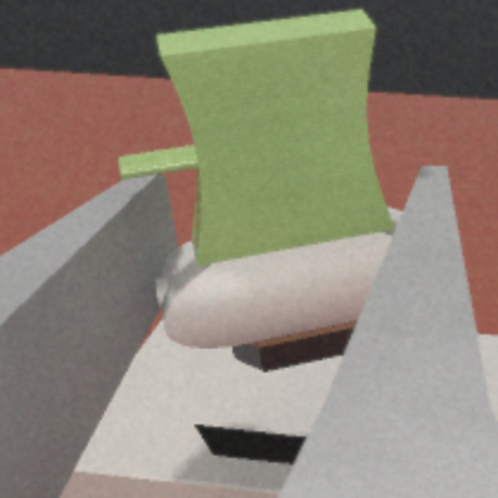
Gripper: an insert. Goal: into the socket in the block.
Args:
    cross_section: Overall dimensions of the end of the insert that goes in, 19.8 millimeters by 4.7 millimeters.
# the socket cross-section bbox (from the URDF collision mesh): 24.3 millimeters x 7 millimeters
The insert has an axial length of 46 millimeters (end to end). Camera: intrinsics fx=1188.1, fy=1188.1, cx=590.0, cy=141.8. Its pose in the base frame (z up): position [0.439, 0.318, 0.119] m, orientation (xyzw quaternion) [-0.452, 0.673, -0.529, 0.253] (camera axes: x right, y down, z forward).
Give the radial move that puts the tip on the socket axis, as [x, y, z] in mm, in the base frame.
[0.5, 4.3, 0.0]
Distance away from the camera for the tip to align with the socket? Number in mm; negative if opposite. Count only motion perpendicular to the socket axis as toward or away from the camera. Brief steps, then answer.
Tip at (309, 353), socket at (272, 447)
Gap along the axis ≈ 14.6 mm
Pushed straight in, it lands at (303, 444)
Its miss has a component of 3.1 px away from the camera
Scale that way ≈ 4.05 px/mm
Offset = 3.1 / 4.05 = 0.8 mm
=> -0.8
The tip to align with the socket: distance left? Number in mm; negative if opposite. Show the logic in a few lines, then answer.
Tip at (309, 353), socket at (272, 447)
Gap along the axis ≈ 14.6 mm
Pushed straight in, it lands at (303, 444)
Its miss has a component of 30.7 px right
Scale that way ≈ 7.29 px/mm
Offset = 30.7 / 7.29 = 4.2 mm
=> 4.2
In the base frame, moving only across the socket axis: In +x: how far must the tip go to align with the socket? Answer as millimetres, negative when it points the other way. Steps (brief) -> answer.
Move right ≈ -4.2 mm, along [-0.28, -0.96, 0.00]
Move away from the camera ≈ -0.8 mm, along [0.96, -0.28, 0.00]
x: -4.2 × -0.28 + -0.8 × 0.96 = 0.4 mm
=> 0.4
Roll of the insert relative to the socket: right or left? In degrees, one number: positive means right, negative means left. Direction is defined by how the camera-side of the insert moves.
21
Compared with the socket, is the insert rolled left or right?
right
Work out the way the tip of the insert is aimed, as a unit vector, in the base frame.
[-0.01, -0.18, -0.98]
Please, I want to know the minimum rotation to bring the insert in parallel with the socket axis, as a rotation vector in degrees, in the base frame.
[10, 0, 0]
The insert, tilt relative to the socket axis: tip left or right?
right
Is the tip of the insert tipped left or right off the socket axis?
right
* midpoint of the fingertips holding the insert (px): (300, 216)
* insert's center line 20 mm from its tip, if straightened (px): (319, 220)
